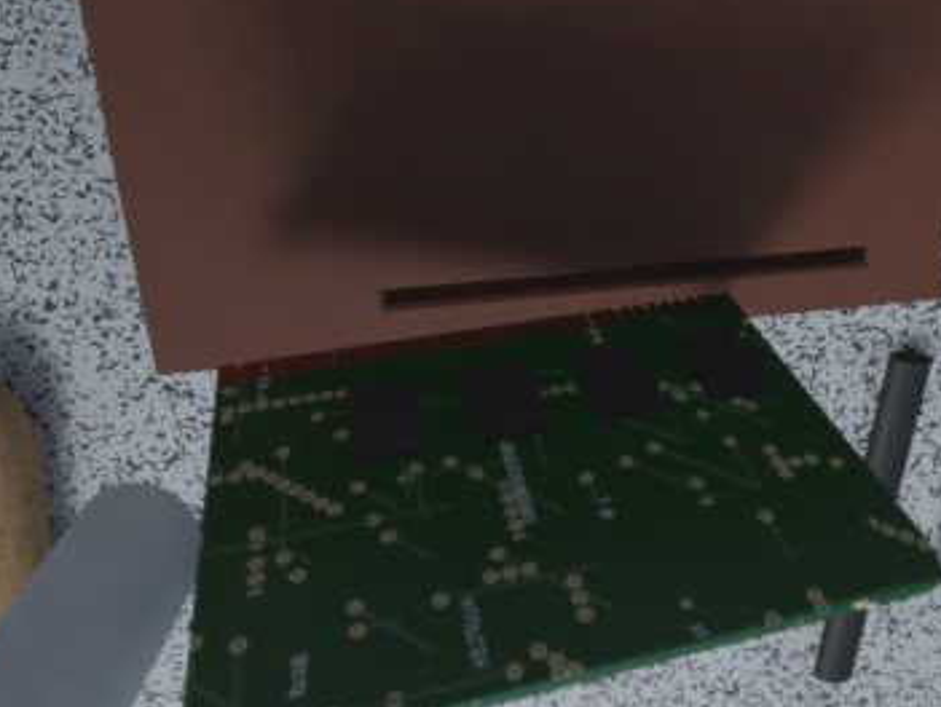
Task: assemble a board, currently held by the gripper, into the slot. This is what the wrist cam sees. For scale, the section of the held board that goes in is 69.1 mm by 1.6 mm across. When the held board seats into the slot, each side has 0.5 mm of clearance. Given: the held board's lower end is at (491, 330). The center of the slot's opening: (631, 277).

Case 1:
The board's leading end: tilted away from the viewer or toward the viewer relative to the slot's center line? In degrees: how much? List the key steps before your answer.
If it were straight, the board would be seen about 33° from end-on
It's seen about 36° from end-on
Its rear end leans 36 - 33 = 3° away from the viewer, so its leading end points toward the viewer
=> Toward, 3°

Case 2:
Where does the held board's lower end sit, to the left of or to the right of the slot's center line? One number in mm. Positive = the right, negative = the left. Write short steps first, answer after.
Leading end at (491, 330), slot at (631, 277)
Gap along the axis ≈ 7.1 mm
Pushed straight in, it lands at (490, 302)
Its miss has a component of 143.4 px to the left
Scale that way ≈ 7.03 px/mm
Offset = 143.4 / 7.03 = 20.4 mm
=> -20.4

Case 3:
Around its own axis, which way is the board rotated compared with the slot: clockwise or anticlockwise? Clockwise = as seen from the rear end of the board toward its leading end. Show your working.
Across its leading end, its midline runs from (229, 369) to (717, 296)
Matched to the slot, that would run from (231, 381) to (718, 285)
So it's rolled about 3° clockwise
=> Clockwise

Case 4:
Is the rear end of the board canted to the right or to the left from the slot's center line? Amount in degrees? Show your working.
Leading end at (491, 330)
50 mm back along its center line: (605, 653)
If it were straight, that would be at (504, 662)
The difference has a component of 99.6 px to the right
At about 11.7 px/mm, that's 99.6 / 11.7 = 8.5 mm
Its rear end leans asin(8.5 / 50) = 10° that way, so its leading end points to the left
=> Right, 10°

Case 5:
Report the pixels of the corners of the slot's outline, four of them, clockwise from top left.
(386, 291), (864, 248), (863, 263), (388, 307)
